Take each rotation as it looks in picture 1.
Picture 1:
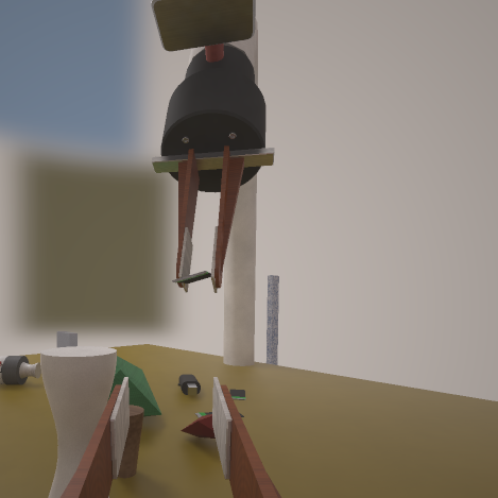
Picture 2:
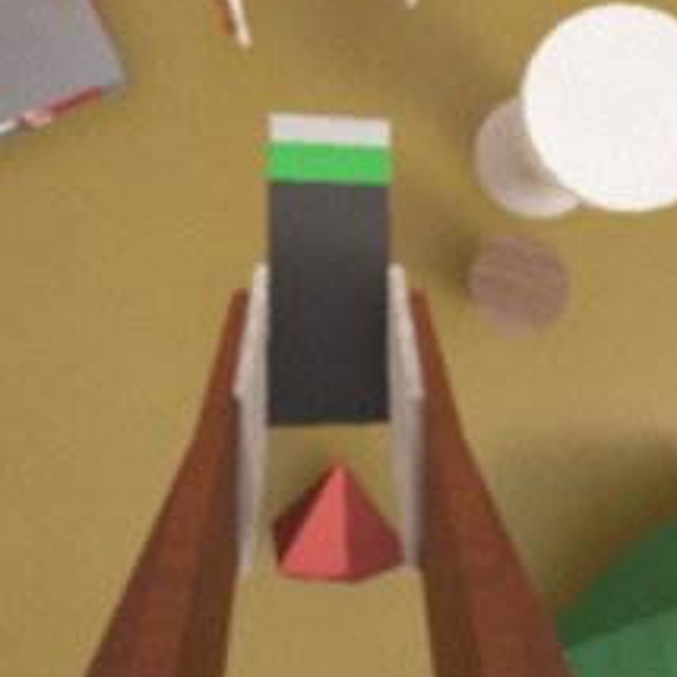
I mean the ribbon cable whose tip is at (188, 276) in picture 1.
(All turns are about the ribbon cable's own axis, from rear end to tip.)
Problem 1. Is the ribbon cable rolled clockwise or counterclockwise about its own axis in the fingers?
Counterclockwise

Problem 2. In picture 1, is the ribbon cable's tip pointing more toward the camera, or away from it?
Toward
